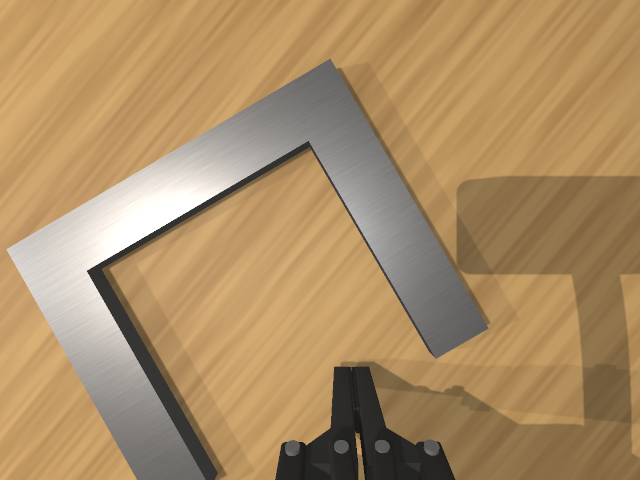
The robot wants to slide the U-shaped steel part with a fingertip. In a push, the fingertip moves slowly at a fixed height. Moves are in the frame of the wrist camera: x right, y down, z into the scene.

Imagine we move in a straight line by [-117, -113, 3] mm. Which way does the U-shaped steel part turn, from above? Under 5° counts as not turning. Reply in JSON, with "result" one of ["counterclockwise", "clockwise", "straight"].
{"result": "straight"}
